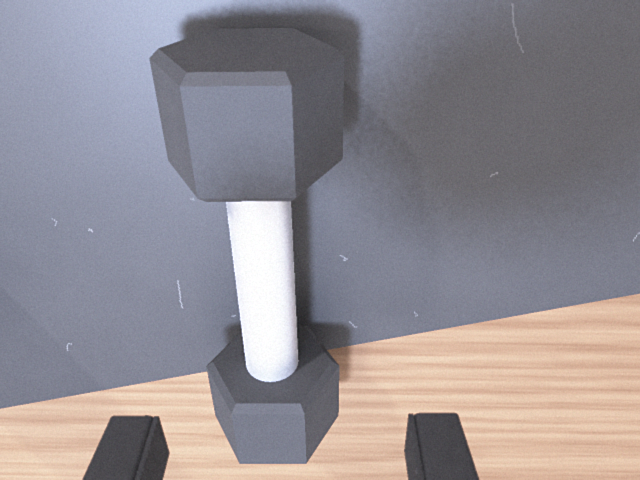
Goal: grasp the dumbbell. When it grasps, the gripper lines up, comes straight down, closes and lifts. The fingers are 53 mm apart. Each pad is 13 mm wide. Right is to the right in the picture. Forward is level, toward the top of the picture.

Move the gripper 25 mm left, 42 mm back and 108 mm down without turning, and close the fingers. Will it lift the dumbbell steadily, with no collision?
Yes

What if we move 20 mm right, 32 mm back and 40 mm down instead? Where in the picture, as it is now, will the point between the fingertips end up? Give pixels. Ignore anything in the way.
[359, 386]
